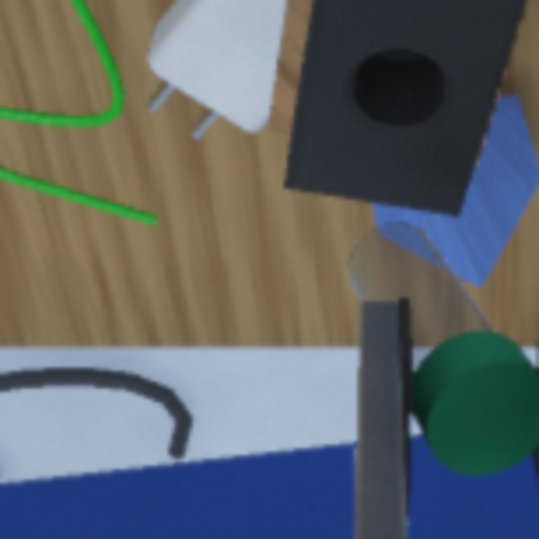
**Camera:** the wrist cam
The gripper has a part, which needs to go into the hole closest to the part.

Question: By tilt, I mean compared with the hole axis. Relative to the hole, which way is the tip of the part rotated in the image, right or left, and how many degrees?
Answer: Left, 17.2 degrees

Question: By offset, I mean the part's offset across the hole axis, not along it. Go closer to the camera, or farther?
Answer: Closer.

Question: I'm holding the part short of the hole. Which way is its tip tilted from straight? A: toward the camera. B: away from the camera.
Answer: B

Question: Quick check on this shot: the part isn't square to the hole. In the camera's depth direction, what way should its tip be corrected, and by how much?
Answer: Toward the camera, 18.4°

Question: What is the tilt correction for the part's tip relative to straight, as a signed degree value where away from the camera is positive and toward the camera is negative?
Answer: -18.4°
